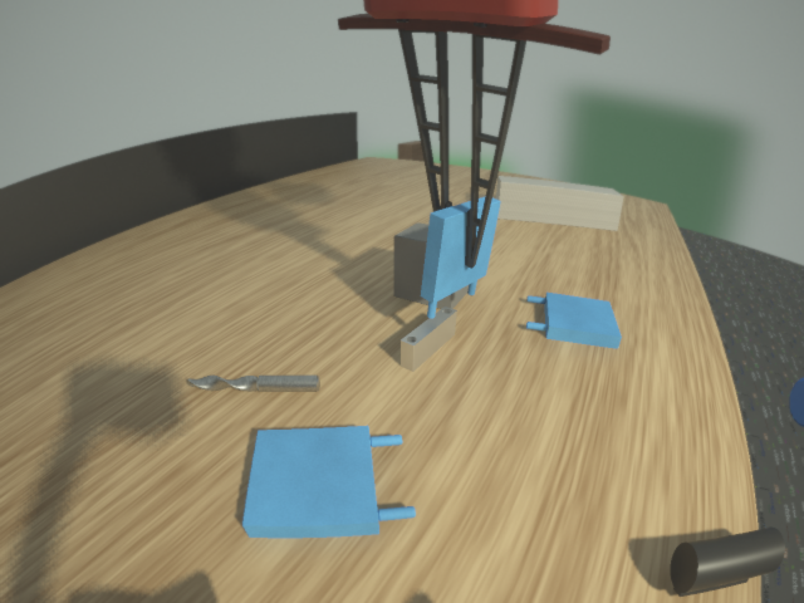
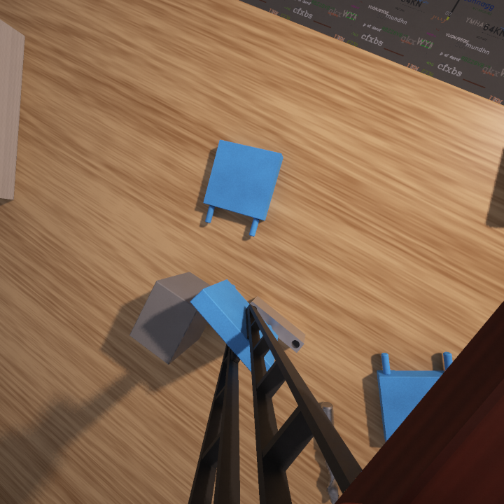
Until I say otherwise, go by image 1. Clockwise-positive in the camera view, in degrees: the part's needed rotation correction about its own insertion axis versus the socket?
-10°
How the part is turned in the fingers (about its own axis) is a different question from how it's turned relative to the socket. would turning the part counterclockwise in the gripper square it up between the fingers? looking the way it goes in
yes
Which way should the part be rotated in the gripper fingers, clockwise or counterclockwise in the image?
Counterclockwise
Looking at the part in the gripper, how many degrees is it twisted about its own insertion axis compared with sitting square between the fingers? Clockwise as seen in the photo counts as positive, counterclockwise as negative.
10°
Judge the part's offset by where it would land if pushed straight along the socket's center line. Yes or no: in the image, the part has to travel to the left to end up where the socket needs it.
Yes
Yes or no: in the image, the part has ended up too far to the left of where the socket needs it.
No
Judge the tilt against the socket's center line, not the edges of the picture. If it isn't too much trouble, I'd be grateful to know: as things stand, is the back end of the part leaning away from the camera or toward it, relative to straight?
Toward
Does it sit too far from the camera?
Yes.
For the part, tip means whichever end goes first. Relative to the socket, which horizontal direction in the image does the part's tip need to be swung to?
Right
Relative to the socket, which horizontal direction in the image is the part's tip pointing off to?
Left
